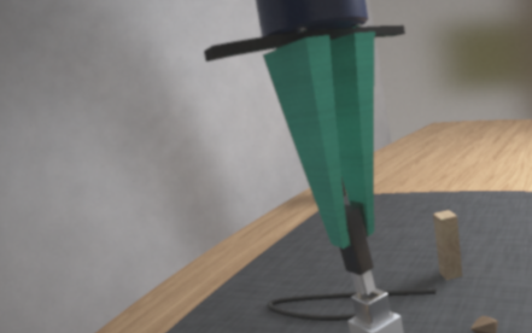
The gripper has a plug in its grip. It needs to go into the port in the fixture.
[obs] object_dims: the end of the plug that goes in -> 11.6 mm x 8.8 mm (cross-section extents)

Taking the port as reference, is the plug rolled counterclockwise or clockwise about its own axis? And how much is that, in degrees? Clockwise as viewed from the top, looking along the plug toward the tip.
Unclear from this view: somewhere between 23° clockwise and 8° counterclockwise. I'd look again from closer, or from another side.
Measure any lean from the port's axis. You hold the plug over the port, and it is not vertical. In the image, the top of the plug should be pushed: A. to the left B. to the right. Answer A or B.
B
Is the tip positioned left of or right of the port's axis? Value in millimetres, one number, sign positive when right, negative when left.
-1
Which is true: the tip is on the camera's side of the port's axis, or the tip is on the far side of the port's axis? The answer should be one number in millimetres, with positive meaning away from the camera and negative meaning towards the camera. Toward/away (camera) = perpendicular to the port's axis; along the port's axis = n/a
-1
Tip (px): (365, 289)
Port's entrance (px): (369, 294)
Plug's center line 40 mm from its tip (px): (350, 232)
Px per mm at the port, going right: 1.6
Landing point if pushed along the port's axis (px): (366, 295)
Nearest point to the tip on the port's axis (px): (367, 288)
